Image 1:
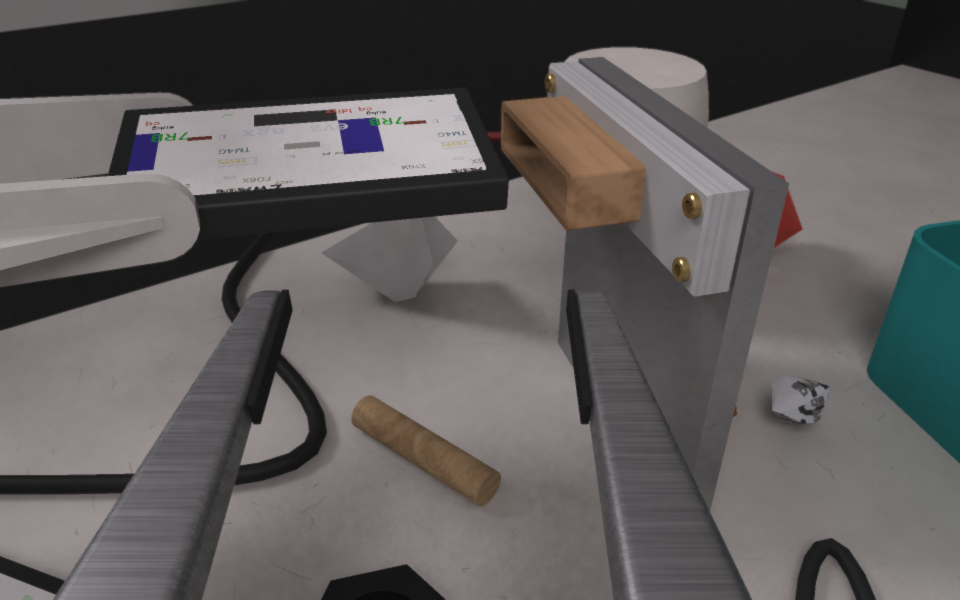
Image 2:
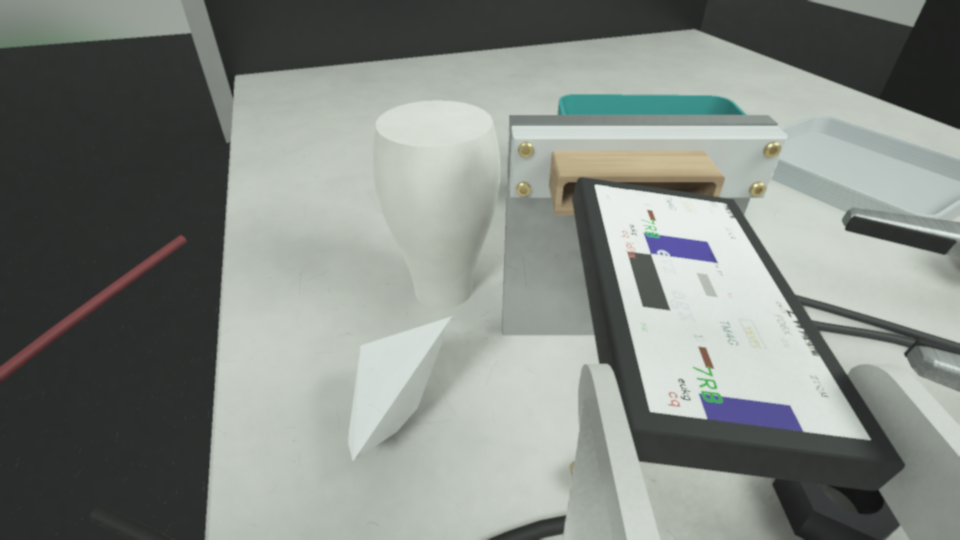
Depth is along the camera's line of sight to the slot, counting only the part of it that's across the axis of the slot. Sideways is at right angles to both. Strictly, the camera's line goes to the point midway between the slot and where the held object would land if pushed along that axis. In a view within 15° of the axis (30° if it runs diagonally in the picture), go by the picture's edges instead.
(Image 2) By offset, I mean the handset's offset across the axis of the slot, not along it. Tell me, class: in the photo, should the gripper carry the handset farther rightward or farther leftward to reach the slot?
It should carry it farther leftward.

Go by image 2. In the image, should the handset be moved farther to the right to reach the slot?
No

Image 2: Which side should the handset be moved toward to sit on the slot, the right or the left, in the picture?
left

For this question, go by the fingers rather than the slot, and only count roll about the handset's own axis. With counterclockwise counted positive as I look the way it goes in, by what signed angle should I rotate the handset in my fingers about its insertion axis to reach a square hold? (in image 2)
8°

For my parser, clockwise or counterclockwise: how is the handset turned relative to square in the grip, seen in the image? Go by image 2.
clockwise

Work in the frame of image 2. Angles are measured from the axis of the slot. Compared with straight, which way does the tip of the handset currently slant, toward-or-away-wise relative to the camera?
Away from the camera

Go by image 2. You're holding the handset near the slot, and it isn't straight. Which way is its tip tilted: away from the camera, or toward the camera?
away

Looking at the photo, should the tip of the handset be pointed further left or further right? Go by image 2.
It should be pointed further left.

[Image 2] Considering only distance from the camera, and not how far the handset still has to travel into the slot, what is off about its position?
It is too close to the camera

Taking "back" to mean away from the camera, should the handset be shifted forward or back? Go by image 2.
back

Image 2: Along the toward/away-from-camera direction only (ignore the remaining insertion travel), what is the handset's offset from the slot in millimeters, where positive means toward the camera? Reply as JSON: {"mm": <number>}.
{"mm": 6.0}

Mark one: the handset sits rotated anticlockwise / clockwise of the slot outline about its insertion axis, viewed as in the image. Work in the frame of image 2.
clockwise

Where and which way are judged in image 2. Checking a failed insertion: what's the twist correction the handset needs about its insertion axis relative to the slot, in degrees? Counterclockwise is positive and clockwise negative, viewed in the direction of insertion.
8°

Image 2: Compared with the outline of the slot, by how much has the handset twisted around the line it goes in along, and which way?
Clockwise, 8°.
